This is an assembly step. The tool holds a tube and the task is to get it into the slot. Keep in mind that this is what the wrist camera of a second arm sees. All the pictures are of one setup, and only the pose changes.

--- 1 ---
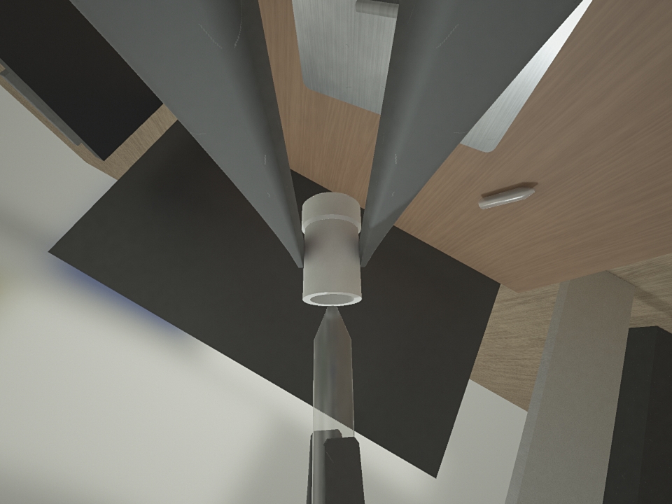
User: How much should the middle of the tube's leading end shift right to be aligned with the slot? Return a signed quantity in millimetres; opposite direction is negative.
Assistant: 0.0

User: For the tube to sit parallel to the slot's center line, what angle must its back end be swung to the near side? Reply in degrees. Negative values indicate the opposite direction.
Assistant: 0

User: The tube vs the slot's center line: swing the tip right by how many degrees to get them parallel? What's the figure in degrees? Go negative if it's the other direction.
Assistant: 0

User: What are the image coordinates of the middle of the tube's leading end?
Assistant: [332, 306]

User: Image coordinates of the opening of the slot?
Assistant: [332, 299]

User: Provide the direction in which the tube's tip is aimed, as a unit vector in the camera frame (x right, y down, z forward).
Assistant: [-0.01, -0.92, 0.38]

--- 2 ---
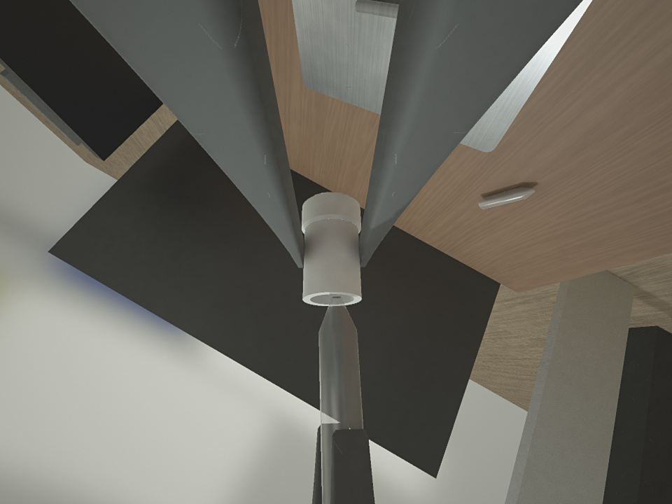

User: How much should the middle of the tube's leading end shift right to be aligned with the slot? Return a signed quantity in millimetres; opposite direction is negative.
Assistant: -1.9

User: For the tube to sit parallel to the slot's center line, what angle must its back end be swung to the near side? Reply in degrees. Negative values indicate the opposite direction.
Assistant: 2

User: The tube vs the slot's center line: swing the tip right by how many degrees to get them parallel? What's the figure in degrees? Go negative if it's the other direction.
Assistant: 1

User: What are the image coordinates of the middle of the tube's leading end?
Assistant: [336, 297]

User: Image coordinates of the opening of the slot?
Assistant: [332, 299]

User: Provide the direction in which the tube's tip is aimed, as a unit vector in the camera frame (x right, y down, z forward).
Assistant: [-0.04, -0.94, 0.35]

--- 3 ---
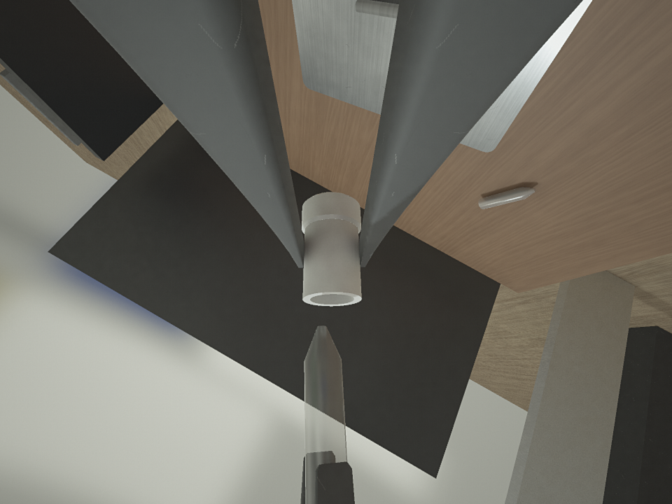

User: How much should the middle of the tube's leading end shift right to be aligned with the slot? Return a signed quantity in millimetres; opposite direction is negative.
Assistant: 4.7

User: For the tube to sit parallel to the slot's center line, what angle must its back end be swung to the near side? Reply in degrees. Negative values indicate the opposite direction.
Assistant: -2

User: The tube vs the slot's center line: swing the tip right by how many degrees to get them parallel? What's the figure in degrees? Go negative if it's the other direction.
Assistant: 2

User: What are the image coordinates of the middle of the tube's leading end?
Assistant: [321, 326]

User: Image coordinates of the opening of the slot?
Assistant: [332, 299]

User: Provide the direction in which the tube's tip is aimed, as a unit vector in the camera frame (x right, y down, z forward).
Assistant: [-0.05, -0.91, 0.41]

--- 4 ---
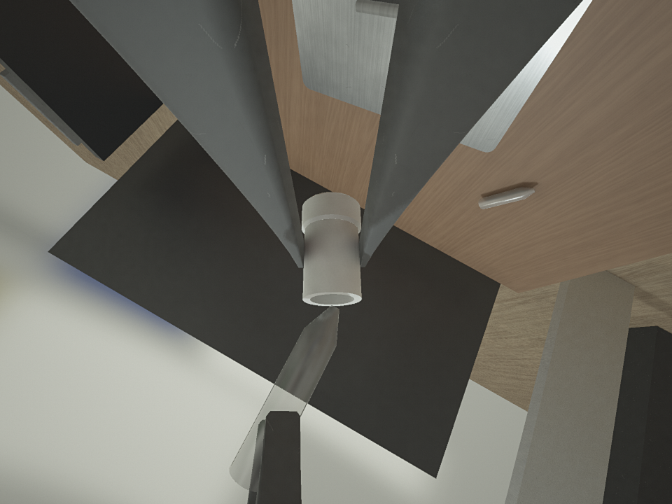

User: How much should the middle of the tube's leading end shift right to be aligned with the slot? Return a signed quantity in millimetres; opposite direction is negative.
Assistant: -1.4

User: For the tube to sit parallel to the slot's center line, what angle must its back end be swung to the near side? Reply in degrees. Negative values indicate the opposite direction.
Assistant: 6

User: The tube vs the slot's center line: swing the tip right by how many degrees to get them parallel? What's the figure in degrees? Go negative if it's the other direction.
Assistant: -28

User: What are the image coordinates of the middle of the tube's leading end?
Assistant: [335, 307]

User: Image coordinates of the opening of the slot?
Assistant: [332, 299]

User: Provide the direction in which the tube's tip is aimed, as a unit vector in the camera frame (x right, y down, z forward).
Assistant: [0.46, -0.85, 0.26]

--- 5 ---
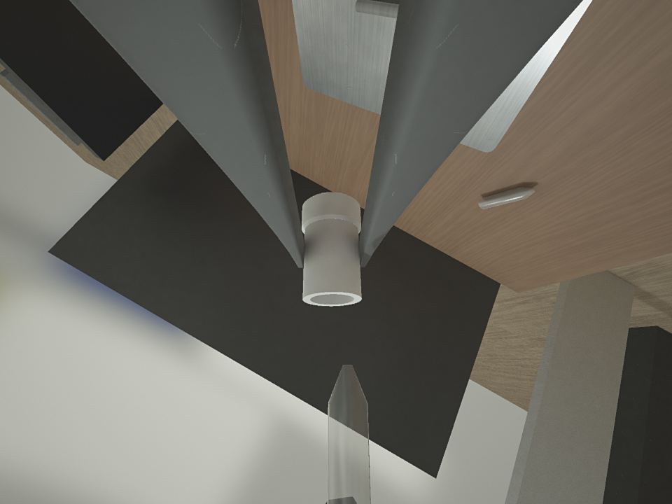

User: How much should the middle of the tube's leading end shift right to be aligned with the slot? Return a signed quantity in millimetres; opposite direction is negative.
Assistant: -6.0

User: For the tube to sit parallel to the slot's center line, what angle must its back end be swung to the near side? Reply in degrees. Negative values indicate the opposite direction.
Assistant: 3

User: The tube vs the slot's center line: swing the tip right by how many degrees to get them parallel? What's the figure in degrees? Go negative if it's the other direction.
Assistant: -1

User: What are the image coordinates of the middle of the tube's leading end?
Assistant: [347, 365]

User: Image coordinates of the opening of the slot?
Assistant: [332, 299]

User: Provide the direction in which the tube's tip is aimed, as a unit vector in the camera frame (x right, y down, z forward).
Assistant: [0.00, -0.94, 0.34]

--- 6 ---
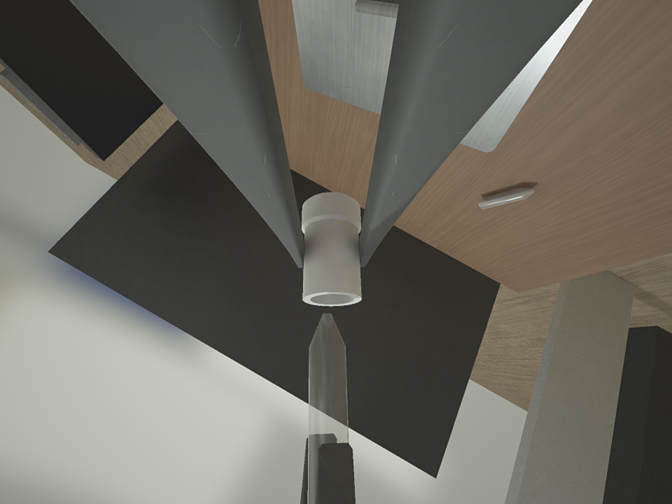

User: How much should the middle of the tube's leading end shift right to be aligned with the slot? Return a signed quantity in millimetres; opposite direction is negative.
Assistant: 2.4

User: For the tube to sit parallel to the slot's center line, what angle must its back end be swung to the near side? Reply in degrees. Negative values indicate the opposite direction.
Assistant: 2

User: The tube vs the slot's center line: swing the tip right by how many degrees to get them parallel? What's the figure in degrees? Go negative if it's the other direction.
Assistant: 0

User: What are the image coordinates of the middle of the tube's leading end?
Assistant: [327, 313]

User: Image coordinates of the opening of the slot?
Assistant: [332, 299]

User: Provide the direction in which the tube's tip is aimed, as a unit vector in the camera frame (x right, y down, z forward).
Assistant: [-0.02, -0.93, 0.36]

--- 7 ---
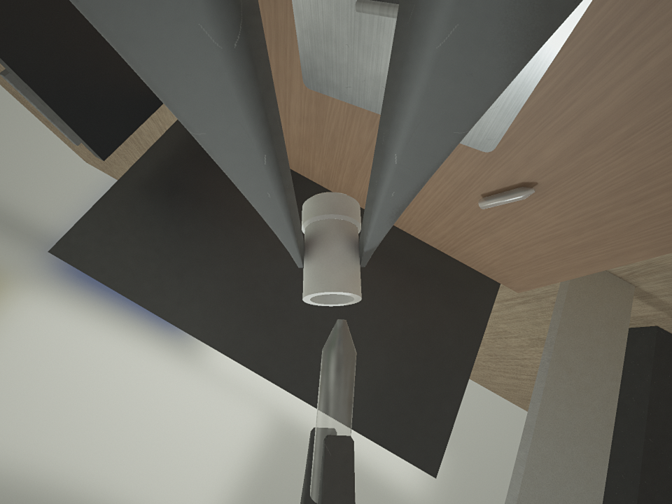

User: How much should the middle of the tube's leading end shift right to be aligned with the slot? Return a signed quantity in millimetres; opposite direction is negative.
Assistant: -4.2

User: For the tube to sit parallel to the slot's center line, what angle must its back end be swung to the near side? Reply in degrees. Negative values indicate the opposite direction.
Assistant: 13

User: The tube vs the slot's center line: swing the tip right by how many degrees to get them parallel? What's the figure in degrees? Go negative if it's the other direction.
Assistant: -6

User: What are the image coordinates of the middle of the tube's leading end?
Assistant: [341, 319]

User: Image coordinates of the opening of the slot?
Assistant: [332, 299]

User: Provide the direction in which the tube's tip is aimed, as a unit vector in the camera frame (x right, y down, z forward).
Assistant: [0.08, -0.98, 0.17]

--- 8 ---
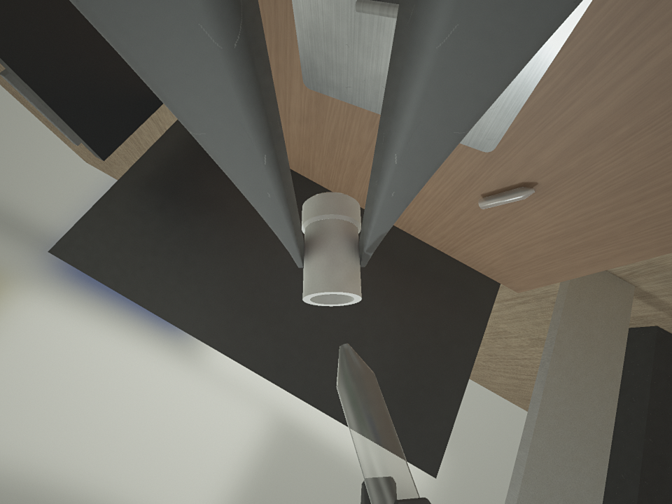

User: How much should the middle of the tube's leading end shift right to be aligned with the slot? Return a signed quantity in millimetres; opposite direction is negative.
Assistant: -4.7

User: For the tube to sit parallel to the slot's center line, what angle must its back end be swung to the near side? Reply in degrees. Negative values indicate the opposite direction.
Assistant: -10

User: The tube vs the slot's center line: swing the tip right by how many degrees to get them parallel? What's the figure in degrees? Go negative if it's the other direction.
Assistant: 17

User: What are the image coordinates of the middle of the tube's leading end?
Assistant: [343, 345]

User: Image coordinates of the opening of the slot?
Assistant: [332, 299]

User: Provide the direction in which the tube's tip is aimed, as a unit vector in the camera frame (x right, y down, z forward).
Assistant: [-0.31, -0.80, 0.51]
